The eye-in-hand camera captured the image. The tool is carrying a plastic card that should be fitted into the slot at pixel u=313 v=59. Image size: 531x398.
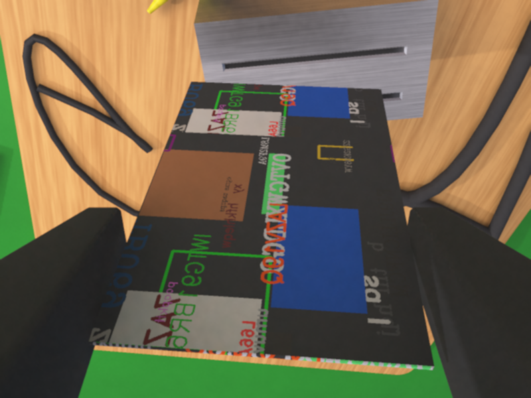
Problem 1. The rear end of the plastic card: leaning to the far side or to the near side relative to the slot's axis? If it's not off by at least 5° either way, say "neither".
neither

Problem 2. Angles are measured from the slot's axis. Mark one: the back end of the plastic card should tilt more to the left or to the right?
right

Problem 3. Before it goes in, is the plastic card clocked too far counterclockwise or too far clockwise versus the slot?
clockwise

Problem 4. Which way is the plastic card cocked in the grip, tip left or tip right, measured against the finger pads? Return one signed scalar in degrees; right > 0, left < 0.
5
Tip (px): (285, 86)
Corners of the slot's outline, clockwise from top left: (226, 64), (402, 48), (402, 53), (227, 69)
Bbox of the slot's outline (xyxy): [226, 48, 402, 69]
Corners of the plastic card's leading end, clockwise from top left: (196, 81), (376, 88), (375, 91), (196, 84)
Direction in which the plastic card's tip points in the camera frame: [0.08, -0.66, 0.75]
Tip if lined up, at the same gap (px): (318, 81)
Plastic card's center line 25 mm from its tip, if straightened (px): (289, 136)
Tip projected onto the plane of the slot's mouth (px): (282, 63)
